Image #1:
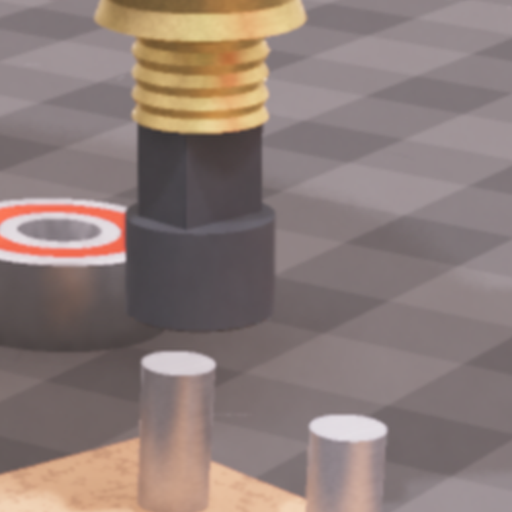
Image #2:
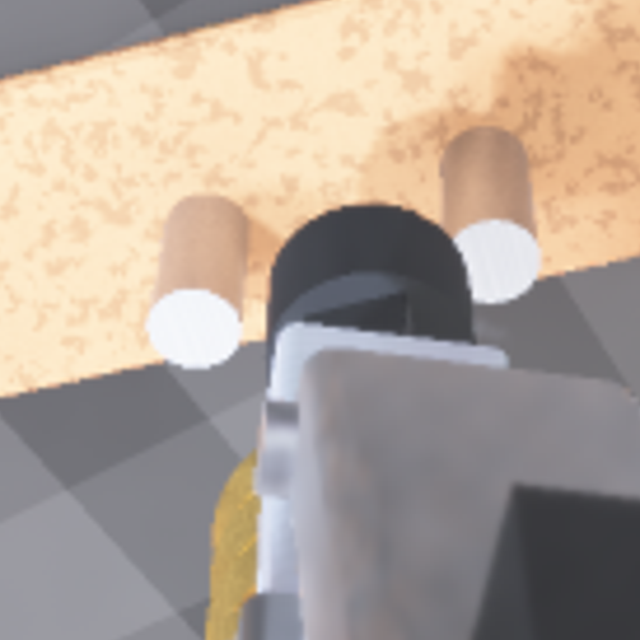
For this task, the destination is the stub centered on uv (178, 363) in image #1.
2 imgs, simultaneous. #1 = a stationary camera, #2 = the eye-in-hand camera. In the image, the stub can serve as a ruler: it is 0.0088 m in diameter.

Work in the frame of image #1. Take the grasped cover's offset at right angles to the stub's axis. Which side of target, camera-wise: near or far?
Near.
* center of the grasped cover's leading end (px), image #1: (200, 310)
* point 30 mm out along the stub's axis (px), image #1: (188, 121)
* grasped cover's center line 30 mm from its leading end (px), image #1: (200, 58)
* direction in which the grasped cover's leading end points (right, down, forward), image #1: [0.00, 0.94, 0.33]
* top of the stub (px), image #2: (492, 262)
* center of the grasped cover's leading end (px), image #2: (369, 290)
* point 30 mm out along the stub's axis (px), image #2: (509, 462)
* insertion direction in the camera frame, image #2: [0.02, -0.63, 0.77]
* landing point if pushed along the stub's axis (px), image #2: (369, 228)
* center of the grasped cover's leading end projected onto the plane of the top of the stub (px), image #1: (196, 395)
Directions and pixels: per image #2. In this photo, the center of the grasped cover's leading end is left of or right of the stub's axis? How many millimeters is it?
left, 11.1 mm
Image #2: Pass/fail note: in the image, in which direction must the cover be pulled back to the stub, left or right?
Right
